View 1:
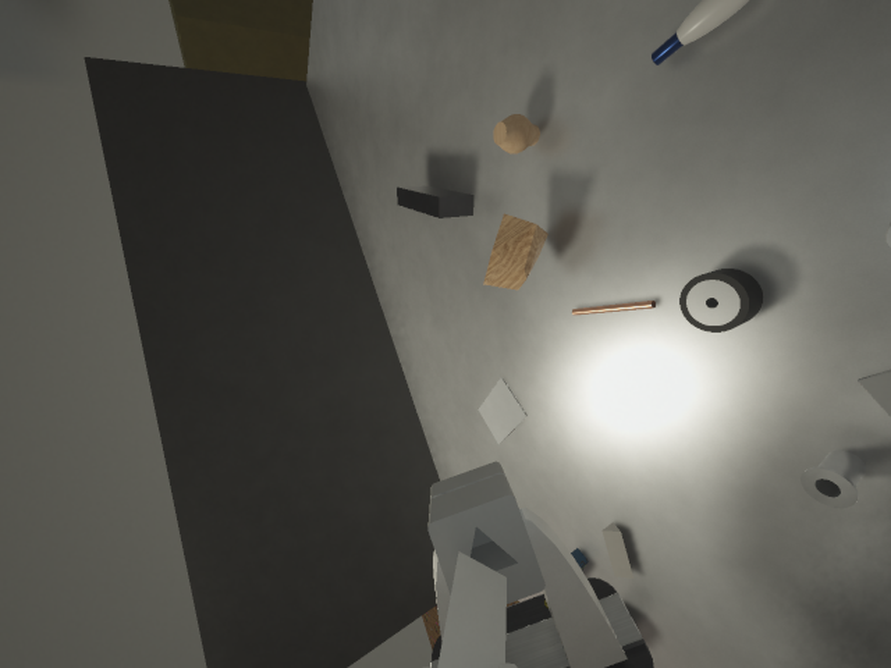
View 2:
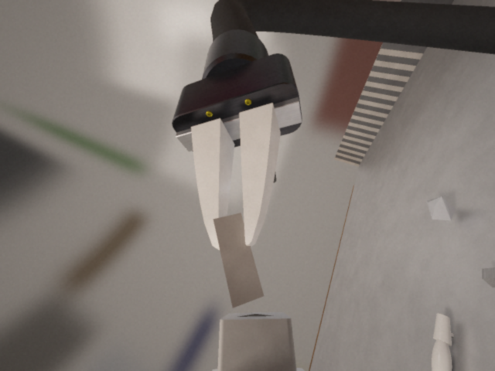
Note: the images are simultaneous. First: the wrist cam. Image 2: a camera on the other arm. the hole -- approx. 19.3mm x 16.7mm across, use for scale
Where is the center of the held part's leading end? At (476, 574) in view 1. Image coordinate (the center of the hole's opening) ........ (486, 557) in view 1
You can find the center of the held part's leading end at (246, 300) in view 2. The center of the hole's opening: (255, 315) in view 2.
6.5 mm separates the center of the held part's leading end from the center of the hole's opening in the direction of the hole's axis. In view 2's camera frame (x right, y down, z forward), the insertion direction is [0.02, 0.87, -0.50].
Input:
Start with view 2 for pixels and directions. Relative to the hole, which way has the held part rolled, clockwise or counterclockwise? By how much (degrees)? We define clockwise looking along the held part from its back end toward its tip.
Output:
Counterclockwise, 15°

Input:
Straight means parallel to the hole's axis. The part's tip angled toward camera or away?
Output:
away

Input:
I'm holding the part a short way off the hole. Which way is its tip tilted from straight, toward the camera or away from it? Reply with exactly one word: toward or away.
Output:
away

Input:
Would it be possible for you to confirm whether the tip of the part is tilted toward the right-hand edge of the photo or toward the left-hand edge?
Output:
It is tilted toward the right-hand edge.
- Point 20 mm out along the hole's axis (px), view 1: (495, 601)
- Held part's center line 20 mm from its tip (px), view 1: (468, 640)
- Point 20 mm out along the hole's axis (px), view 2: (254, 272)
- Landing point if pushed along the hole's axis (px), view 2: (246, 315)
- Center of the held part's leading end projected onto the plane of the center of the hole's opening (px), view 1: (474, 561)

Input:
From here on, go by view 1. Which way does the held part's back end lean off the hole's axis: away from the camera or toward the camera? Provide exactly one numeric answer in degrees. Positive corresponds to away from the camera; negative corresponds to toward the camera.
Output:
+11
